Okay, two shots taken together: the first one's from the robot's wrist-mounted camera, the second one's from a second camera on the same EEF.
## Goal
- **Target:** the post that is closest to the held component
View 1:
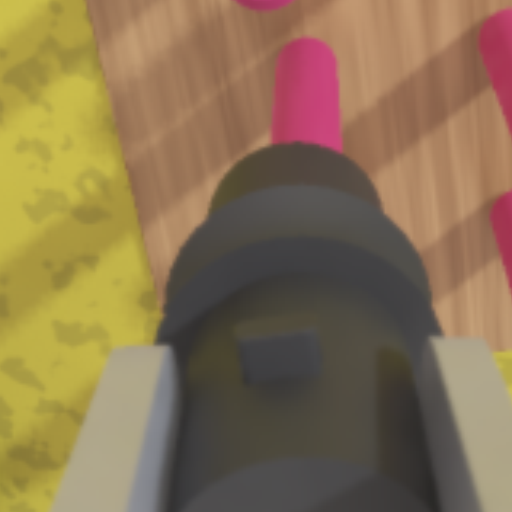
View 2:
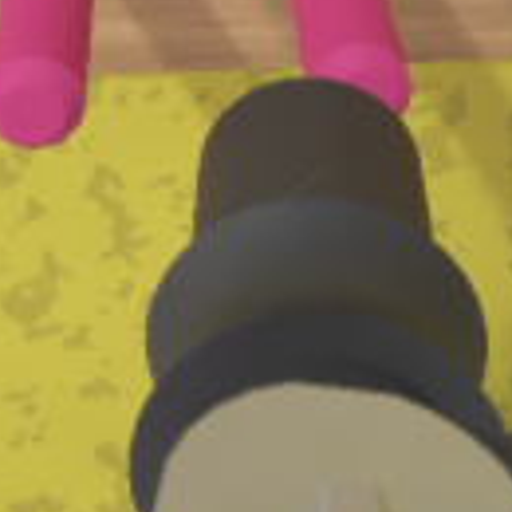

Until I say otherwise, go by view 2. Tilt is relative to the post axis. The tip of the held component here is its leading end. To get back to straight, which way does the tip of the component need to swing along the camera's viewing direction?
Toward the camera
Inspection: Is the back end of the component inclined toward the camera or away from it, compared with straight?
The back end is inclined 2.8° toward the camera.
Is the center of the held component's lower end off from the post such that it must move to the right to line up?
Yes
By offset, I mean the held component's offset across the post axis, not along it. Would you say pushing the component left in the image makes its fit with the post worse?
Yes
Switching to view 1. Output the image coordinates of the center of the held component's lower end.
(295, 227)
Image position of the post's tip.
(304, 231)
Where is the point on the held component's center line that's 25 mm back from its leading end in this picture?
(298, 315)
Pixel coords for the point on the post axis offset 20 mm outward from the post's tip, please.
(303, 306)
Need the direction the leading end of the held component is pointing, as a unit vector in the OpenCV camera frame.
[-0.02, -0.46, 0.89]
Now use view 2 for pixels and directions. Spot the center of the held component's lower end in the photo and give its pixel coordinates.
(309, 174)
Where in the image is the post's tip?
(362, 100)
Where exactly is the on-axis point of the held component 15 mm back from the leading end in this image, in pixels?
(312, 273)
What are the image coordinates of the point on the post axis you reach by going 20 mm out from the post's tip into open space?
(392, 220)
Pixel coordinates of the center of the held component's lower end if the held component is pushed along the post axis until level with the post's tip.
(297, 103)
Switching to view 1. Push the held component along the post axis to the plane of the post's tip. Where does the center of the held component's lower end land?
(297, 184)
